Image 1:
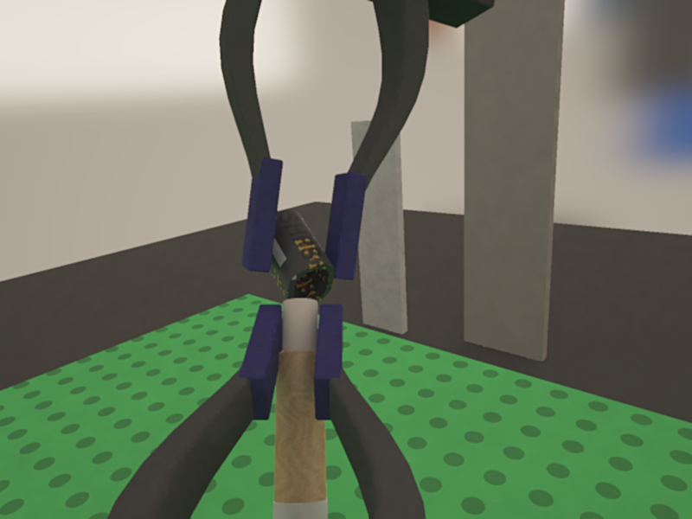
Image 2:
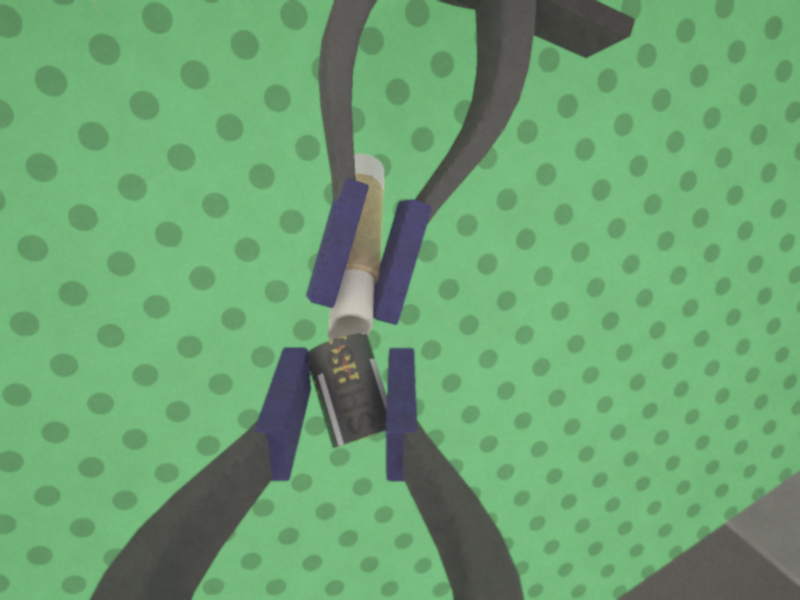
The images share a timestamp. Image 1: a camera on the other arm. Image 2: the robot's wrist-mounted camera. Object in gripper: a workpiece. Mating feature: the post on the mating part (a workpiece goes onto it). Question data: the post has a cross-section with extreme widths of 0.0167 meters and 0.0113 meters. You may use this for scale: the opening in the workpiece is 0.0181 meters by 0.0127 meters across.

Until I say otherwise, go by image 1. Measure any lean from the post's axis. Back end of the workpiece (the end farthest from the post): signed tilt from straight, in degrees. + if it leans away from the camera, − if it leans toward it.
19°

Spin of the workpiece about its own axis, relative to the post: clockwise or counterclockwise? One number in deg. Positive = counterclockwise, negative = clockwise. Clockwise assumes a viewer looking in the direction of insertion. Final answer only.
+10

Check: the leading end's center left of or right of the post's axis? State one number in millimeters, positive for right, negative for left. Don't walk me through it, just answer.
+3.6

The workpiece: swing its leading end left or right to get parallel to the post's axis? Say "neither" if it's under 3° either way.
left

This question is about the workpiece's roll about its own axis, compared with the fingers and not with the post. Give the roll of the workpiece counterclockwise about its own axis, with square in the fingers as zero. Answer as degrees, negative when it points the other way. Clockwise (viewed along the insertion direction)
-14
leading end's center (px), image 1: (311, 287)
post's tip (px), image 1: (300, 305)
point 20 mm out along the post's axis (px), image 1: (300, 248)
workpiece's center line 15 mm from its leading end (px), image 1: (292, 255)
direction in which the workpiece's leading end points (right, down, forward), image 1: [0.47, 0.70, -0.53]
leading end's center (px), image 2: (336, 346)
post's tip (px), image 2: (349, 330)
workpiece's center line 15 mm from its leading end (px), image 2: (351, 397)
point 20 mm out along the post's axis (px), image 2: (345, 391)
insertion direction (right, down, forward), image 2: [0.00, -0.78, 0.62]
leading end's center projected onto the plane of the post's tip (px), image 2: (337, 328)
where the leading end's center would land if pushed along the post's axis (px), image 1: (311, 304)

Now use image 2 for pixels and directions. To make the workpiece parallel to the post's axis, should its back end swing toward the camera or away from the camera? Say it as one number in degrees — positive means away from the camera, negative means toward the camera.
-23

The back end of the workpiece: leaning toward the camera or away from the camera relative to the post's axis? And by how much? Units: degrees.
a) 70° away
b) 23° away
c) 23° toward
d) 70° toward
b
